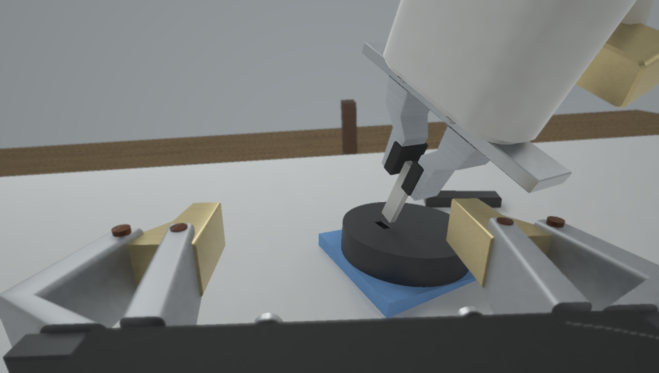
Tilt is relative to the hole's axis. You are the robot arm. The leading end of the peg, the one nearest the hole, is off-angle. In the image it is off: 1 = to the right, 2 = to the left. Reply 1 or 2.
2
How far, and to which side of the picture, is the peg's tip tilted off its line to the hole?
14° to the left
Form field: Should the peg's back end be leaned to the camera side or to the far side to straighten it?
The back end should be leaned 20° to the far side.
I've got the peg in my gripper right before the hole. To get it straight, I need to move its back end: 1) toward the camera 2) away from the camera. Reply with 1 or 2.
2
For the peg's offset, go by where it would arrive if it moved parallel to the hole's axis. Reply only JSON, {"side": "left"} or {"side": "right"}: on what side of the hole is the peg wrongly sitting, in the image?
{"side": "right"}
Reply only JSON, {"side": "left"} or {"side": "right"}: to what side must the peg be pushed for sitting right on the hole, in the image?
{"side": "left"}
